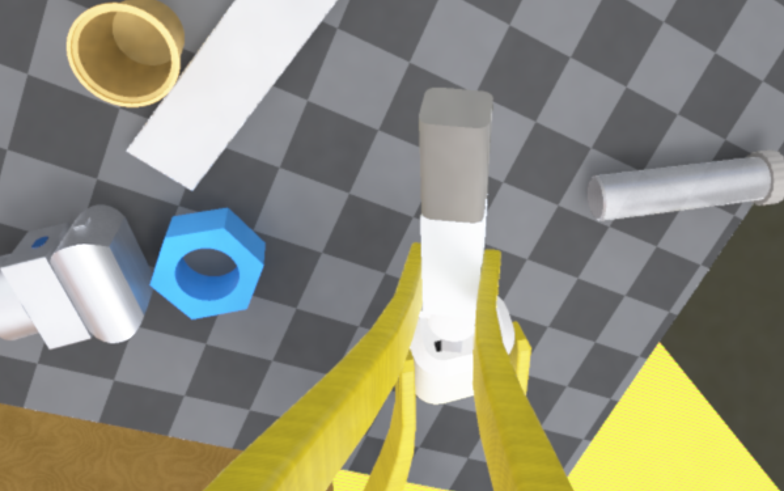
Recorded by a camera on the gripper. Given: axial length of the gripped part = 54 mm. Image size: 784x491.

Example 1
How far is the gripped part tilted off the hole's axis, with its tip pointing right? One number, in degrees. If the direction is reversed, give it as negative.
7
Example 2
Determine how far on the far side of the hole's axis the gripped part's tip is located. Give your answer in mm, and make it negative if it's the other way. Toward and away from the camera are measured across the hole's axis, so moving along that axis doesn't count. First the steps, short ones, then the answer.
Tip at [452, 348], hole at [445, 344]
Gap along the axis ≈ 7.4 mm
Pushed straight in, it lands at [449, 358]
Its miss has a component of 12.7 px toward the camera
Scale that way ≈ 4.83 px/mm
Offset = 12.7 / 4.83 = 2.6 mm
Answer: -2.6
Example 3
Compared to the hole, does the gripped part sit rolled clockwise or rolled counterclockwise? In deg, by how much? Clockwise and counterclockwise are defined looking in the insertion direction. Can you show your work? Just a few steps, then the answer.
Across its tip, its midline runs from [442, 347] to [462, 349]
Matched to the hole, that would run from [442, 350] to [462, 346]
So it's rolled about 23° clockwise
Answer: Clockwise, 23 deg
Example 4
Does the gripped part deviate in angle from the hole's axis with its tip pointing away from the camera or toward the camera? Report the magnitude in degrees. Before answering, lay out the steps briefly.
If it were straight, the gripped part would be seen about 16° from end-on
It's seen about 36° from end-on
Its back end leans 36 - 16 = 20° away from the camera, so its tip points toward the camera
Answer: Toward, 20 deg
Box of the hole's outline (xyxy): [433, 336, 457, 352]
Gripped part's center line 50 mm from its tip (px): [456, 132]
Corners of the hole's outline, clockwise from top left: [433, 341], [454, 336], [457, 347], [436, 352]
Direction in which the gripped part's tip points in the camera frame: [-0.04, 0.71, 0.71]
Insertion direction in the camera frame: [-0.10, 0.42, 0.90]
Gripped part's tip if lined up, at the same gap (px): [447, 333]
